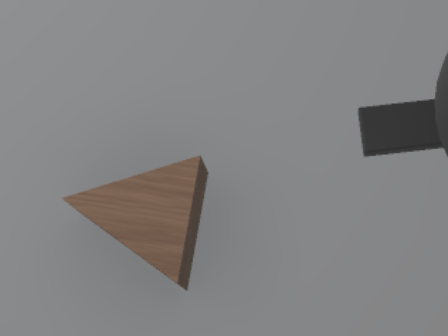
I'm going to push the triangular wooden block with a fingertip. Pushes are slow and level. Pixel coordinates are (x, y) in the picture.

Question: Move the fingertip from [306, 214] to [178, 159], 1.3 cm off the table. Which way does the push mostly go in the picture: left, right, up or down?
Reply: left

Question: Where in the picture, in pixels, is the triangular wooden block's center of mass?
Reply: [152, 218]

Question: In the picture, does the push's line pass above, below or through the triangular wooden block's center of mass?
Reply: Above it

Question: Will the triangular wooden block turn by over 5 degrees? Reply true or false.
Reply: true
